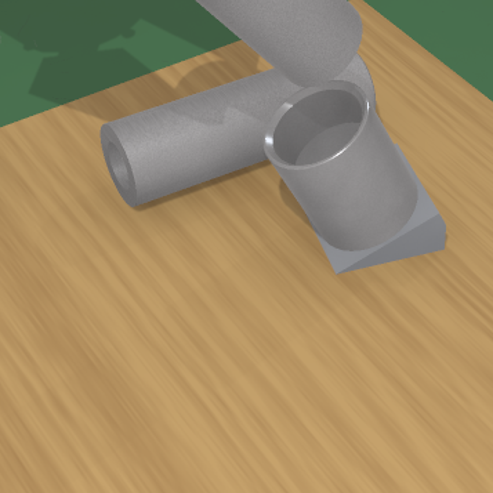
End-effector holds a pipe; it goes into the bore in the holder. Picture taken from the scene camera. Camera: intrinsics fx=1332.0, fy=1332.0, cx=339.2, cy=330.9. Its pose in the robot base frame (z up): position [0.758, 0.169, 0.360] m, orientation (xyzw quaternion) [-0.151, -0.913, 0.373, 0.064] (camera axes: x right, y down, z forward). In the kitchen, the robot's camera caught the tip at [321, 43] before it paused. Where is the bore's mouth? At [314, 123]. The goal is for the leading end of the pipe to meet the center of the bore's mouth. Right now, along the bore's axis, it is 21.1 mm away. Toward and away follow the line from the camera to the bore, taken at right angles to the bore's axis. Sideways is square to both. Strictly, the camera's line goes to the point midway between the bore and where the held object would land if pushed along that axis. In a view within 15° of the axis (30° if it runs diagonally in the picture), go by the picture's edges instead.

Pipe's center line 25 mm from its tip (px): [282, 8]
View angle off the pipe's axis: 46.3°
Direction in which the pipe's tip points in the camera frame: [0.53, 0.33, 0.78]
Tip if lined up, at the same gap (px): [290, 84]
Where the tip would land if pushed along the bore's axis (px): [344, 83]
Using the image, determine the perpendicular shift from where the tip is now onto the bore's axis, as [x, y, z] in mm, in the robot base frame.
[15.2, 10.7, -7.1]
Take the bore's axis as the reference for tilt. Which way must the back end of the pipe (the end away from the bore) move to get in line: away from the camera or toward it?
Away from the camera
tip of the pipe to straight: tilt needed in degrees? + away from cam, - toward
-7.4°
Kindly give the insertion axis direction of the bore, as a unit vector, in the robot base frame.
[-0.42, 0.00, -0.91]
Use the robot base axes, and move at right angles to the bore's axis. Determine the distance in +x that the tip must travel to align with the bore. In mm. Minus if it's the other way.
15
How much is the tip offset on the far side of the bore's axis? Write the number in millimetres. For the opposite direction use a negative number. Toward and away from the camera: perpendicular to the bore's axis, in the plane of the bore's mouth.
10
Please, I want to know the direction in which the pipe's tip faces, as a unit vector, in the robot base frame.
[-0.60, -0.13, -0.79]
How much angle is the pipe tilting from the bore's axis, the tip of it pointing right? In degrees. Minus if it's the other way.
12.6
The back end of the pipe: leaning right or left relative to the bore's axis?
Left
